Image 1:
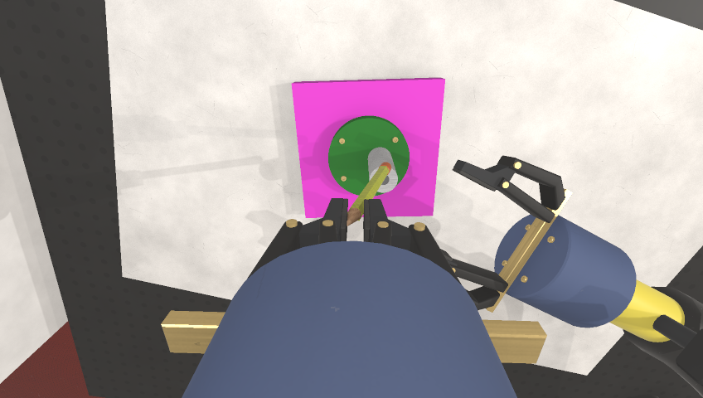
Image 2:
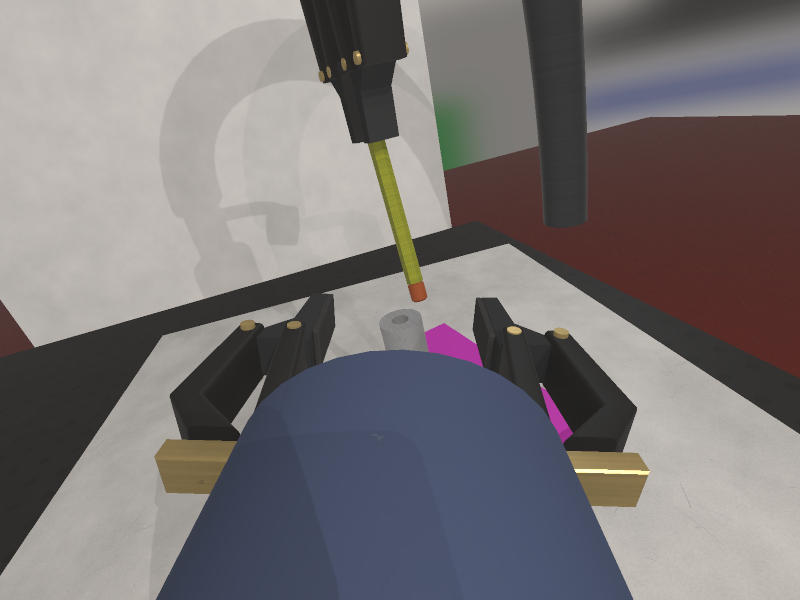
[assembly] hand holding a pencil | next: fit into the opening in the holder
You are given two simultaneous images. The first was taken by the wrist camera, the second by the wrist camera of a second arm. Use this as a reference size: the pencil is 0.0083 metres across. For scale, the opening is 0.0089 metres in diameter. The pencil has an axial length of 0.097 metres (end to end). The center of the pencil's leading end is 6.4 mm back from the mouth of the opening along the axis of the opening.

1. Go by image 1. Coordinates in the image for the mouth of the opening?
x=383, y=179
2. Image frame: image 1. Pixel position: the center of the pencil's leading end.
x=386, y=167
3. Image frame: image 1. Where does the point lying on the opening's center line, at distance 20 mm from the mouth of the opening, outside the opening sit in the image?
x=385, y=190
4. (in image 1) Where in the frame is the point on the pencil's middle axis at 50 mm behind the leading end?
x=370, y=190
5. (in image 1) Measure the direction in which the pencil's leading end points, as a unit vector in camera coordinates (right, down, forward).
[0.28, -0.38, 0.88]
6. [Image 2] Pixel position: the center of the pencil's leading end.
x=420, y=300
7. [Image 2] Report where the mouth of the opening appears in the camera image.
x=400, y=319
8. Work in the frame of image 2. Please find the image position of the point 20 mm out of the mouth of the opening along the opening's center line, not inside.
x=392, y=284
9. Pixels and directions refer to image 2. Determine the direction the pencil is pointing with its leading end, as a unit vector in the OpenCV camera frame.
[0.27, 0.94, 0.19]
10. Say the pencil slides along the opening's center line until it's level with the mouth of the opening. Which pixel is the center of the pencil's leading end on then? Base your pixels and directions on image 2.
x=422, y=311
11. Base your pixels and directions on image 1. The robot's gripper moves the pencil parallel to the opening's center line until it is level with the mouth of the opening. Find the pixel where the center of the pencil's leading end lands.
x=385, y=164
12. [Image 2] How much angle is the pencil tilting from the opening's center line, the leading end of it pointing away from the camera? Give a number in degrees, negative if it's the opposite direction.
-15
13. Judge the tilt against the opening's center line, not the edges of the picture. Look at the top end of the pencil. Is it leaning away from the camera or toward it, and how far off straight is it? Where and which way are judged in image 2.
Away from the camera, 15 degrees
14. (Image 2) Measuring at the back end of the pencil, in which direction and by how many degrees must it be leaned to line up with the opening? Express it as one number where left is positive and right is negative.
-4°
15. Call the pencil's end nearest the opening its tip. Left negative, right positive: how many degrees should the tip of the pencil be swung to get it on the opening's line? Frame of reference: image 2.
-4°
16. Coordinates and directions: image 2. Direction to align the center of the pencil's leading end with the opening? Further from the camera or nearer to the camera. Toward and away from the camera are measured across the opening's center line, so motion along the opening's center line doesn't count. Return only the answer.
Nearer
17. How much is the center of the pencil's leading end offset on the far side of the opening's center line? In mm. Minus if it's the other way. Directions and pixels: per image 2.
4
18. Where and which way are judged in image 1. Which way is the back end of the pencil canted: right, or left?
It's canted left.
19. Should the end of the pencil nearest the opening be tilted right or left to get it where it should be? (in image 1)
left
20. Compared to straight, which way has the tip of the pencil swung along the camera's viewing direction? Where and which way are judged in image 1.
Away from the camera
